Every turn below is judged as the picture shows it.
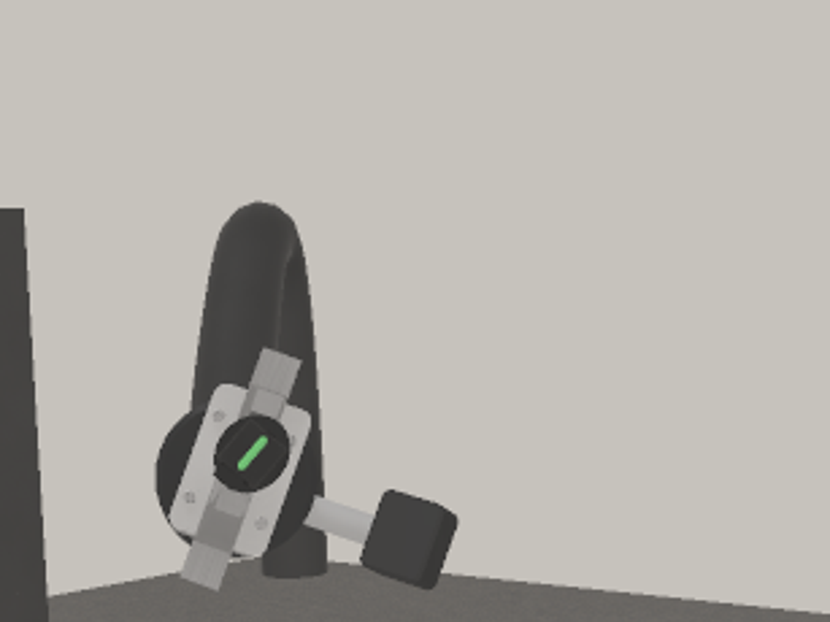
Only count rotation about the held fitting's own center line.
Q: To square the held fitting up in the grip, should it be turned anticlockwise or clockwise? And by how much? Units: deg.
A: anticlockwise, 20.4 deg
